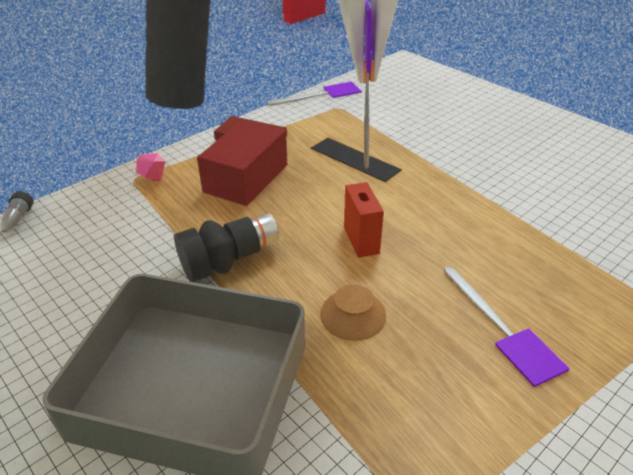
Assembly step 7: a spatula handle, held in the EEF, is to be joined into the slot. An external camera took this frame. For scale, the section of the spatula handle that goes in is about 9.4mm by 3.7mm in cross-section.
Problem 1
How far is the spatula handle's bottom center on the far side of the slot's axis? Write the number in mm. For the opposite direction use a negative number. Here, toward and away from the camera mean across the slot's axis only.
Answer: -2
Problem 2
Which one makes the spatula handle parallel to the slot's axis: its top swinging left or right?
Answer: Right
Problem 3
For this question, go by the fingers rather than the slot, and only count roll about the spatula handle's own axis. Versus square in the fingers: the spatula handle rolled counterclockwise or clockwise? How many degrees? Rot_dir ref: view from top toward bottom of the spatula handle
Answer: Unclear from this view: probably between 24.0° clockwise and 10.0° counterclockwise. A closer look or another angle would help.
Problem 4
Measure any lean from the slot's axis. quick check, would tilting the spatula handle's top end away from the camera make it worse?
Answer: yes
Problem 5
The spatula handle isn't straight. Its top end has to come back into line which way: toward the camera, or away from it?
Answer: toward
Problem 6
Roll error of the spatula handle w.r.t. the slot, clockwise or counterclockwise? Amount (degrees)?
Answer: Can't tell exactly from this view: probably between 42.0° clockwise and 8.0° clockwise. A closer look or another angle would help.
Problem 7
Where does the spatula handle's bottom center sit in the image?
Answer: [366, 167]
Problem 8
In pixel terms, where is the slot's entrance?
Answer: [363, 196]
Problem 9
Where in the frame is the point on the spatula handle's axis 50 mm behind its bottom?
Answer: [367, 104]
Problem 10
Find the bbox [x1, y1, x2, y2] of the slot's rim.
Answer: [358, 192, 369, 201]
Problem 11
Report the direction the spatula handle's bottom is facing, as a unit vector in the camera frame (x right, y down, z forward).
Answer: [0.04, 0.83, 0.55]
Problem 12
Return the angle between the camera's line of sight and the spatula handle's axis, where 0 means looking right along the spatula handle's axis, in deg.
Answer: 63.4°
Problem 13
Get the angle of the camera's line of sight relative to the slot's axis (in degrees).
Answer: 54.3°
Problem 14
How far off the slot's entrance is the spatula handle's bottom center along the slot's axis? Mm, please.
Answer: 30 mm
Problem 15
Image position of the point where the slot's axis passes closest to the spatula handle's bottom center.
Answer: [365, 165]
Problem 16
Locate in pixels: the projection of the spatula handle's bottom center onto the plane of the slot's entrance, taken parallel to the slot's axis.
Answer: [364, 198]
